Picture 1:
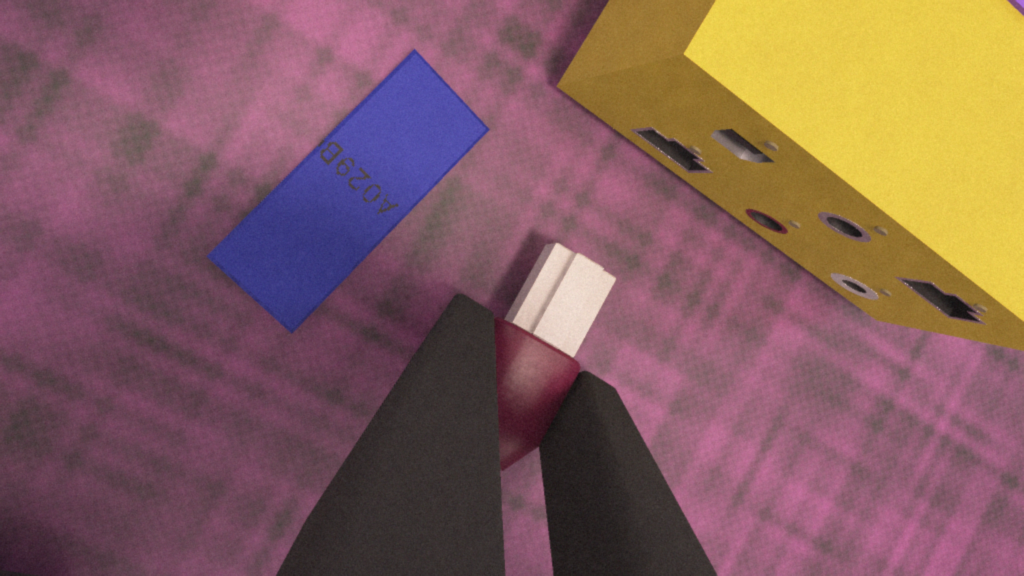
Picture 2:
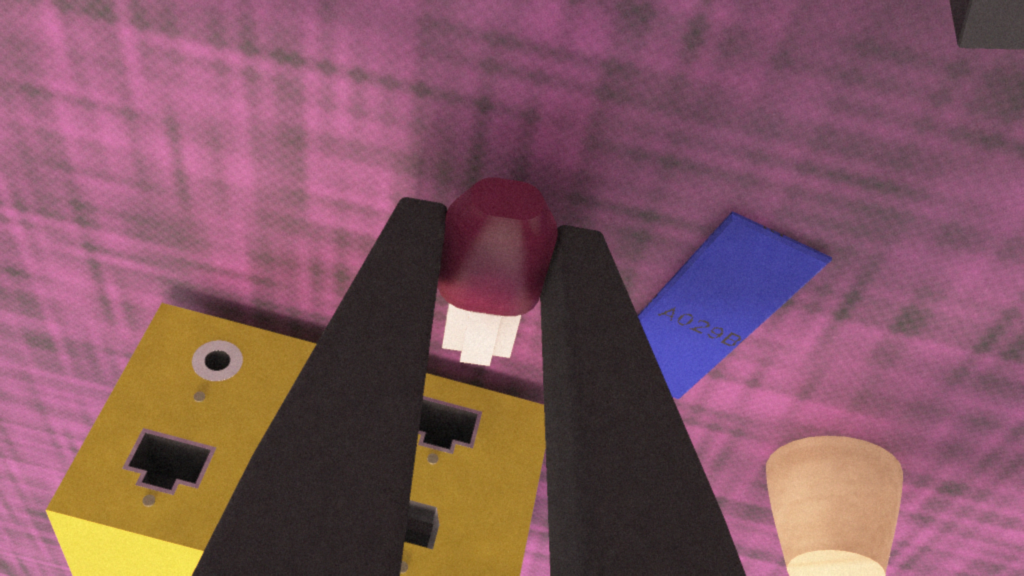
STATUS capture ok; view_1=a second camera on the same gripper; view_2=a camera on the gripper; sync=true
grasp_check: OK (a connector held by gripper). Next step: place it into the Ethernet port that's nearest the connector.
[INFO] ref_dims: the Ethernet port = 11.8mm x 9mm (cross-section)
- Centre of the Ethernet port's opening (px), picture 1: (671, 150)
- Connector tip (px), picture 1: (581, 260)
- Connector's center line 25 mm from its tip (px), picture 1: (507, 394)
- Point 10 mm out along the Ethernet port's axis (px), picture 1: (640, 202)
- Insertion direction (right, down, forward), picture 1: [0.52, -0.85, 0.09]
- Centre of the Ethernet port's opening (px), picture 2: (443, 420)
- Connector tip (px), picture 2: (477, 337)
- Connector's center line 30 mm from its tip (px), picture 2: (501, 225)
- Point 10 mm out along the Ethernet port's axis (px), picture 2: (450, 392)
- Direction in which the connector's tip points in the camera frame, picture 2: [-0.15, 0.60, 0.78]
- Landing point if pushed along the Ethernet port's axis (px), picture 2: (459, 407)
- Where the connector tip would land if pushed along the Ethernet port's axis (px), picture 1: (650, 144)
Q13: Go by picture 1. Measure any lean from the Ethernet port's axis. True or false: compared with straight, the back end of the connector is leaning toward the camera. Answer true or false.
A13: true
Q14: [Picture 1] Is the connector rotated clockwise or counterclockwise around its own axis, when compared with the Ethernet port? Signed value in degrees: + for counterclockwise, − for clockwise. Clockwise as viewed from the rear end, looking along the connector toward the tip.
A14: 7
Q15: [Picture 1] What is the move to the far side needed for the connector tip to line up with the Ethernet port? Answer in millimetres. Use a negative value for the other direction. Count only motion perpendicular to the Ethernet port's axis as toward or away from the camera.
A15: -2.8
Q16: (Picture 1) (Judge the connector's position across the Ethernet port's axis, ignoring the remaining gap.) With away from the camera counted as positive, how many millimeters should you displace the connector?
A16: -2.8 mm
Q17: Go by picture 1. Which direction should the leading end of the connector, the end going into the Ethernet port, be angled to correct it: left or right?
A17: right
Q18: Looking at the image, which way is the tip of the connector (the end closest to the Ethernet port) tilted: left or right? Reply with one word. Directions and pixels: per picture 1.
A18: left
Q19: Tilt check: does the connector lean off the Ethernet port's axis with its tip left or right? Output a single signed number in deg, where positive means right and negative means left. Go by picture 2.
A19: 1
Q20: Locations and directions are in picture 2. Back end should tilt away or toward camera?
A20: away
